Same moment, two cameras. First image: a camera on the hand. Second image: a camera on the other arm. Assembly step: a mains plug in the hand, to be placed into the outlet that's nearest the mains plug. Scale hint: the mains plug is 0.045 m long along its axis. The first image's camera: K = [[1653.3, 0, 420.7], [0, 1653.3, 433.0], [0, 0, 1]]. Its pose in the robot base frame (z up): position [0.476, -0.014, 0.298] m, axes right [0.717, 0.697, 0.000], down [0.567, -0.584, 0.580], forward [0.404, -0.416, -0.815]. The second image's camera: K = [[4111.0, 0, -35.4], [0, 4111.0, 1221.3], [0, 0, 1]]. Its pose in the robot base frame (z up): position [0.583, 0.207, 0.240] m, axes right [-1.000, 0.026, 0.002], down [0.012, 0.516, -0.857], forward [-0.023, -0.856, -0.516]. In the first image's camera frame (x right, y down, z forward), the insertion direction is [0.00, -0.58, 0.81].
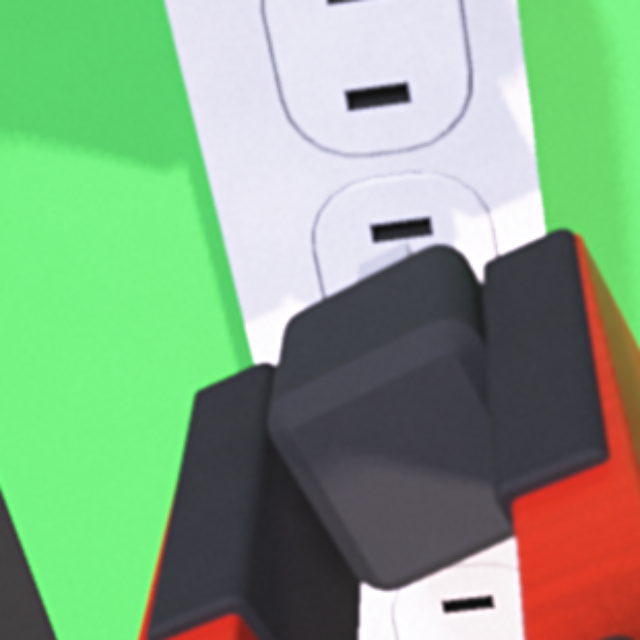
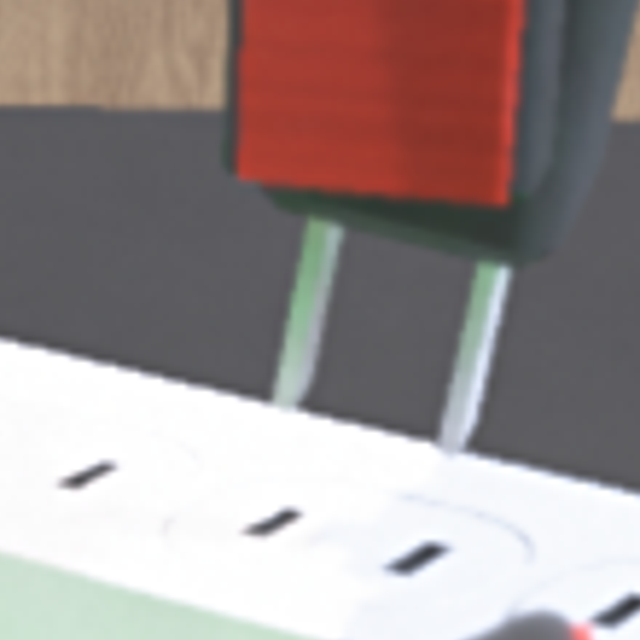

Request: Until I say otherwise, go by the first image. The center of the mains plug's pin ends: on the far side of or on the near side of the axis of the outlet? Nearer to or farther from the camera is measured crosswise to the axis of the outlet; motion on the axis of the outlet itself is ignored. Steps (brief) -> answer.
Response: The first image: tip at (411, 303), outlet at (409, 275)
The second image: tip at (372, 420), outlet at (345, 540)
Let g be the gap along the axis, d the offset away from the first image's camera, and s the offset to the right in the first image
s ≈ 0.2 mm
In the first image it looks 3.2 mm out along the axis: 0.5 g + 0.87 d = 3.2
In the second image it looks 8.9 mm out along the axis: 0.93 g + 0.23 d - 0.28 s = 8.9
Solving: g = 10.2 mm, d = -2.2 mm
So: Near side
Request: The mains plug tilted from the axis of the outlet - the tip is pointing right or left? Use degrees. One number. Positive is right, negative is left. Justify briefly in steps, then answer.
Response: Tip at (411, 303)
30 mm back along its center line: (414, 407)
If it were straight, that would be at (409, 456)
The difference has a component of 4.4 px right
At about 9.96 px/mm, that's 4.4 / 9.96 = 0.4 mm
Its rear end leans asin(0.4 / 30) = 1° that way, so its tip points left
So: -1
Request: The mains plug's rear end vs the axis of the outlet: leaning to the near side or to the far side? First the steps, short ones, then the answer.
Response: Tip at (411, 303)
30 mm back along its center line: (414, 407)
If it were straight, that would be at (409, 456)
The difference has a component of 46.4 px to the near side
At about 8.12 px/mm, that's 46.4 / 8.12 = 5.7 mm
Its rear end leans asin(5.7 / 30) = 11° that way, so its tip points to the far side
So: Near side
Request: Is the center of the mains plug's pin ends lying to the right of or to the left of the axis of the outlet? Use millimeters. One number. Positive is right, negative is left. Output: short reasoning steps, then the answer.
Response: Tip at (411, 303), outlet at (409, 275)
Gap along the axis ≈ 10.2 mm
Pushed straight in, it lands at (411, 260)
Its miss has a component of 1.6 px right
Scale that way ≈ 8.23 px/mm
Offset = 1.6 / 8.23 = 0.2 mm
So: 0.2
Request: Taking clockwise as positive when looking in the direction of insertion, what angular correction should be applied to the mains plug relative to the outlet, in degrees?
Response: 19°
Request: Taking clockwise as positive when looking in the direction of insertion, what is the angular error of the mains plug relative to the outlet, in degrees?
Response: -19°
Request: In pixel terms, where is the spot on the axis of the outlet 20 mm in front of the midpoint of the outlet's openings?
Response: (408, 365)
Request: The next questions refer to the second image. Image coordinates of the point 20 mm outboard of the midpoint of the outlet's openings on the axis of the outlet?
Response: (359, 284)
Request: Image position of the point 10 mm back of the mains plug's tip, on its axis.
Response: (398, 298)
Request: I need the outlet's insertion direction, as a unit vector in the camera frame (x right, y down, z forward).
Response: [0.00, 0.86, 0.52]
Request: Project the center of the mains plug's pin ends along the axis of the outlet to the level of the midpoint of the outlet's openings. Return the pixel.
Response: (365, 548)
